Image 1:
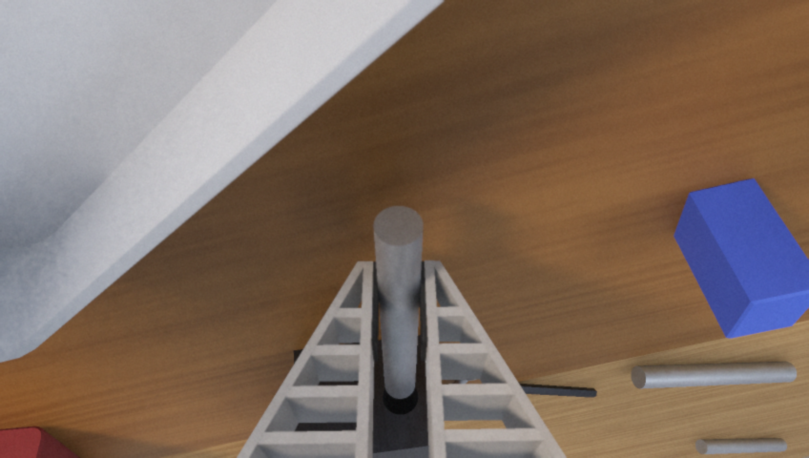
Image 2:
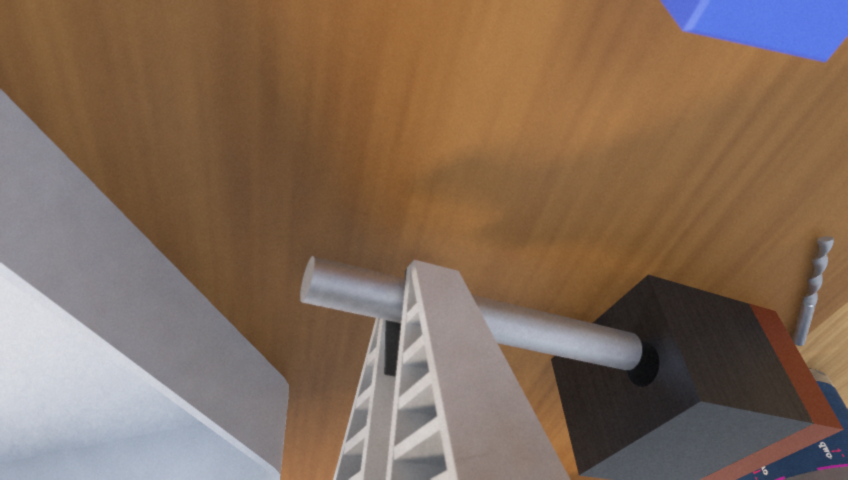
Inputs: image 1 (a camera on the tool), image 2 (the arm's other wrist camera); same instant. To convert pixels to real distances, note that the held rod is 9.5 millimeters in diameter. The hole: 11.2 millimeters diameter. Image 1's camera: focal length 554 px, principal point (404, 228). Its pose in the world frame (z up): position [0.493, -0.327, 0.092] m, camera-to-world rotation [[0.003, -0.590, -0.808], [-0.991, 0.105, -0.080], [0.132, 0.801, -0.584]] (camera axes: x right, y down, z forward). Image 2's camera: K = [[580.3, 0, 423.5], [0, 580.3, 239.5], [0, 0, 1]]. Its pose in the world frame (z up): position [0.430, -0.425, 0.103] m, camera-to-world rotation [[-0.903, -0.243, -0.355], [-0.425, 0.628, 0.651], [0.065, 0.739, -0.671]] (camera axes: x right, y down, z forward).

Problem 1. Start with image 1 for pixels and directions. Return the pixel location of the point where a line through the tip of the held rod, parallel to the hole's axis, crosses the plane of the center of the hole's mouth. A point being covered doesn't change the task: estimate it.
(400, 387)
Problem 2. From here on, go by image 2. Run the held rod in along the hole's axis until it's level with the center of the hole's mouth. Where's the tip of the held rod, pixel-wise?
(639, 353)
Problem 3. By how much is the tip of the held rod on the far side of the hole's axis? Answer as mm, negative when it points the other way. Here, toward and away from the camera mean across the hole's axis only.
+2
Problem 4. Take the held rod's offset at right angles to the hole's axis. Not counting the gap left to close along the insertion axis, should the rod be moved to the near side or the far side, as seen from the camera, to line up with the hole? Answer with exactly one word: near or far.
near
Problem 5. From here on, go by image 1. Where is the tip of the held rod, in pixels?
(399, 383)
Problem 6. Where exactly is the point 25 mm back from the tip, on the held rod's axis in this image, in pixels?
(399, 350)
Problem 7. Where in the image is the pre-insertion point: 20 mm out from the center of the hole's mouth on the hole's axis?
(400, 372)
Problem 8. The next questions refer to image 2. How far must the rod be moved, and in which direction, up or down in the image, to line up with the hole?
2 mm down
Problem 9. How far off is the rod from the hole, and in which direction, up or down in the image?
2 mm up
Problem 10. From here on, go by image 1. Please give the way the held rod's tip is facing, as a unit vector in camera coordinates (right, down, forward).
[0.00, 0.59, 0.81]
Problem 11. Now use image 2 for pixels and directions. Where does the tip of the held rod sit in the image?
(628, 351)
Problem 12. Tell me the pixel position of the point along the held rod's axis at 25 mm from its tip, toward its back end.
(546, 332)
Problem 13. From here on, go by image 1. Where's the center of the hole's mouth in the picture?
(400, 396)
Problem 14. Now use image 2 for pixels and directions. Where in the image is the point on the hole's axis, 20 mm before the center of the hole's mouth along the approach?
(578, 350)
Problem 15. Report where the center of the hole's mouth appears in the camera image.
(642, 364)
